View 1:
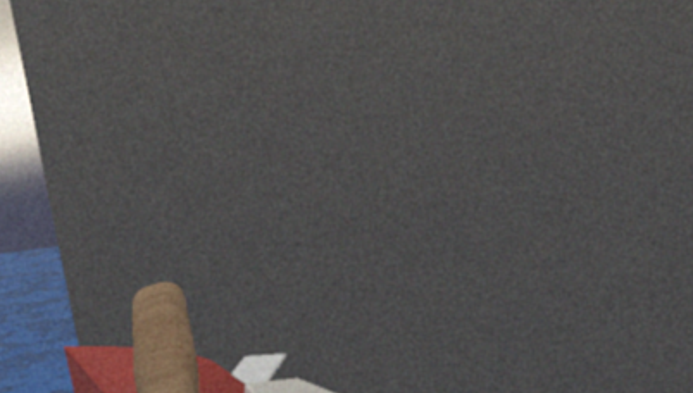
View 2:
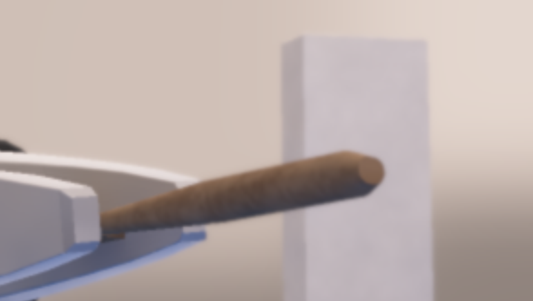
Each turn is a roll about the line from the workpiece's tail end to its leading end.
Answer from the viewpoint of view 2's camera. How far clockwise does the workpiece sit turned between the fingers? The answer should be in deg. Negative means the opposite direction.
11
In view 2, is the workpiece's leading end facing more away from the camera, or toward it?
Toward
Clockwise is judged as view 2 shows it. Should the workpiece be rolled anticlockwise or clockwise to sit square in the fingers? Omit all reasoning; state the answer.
Anticlockwise
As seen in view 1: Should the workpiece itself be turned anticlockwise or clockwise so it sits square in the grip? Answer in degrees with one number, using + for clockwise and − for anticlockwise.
11
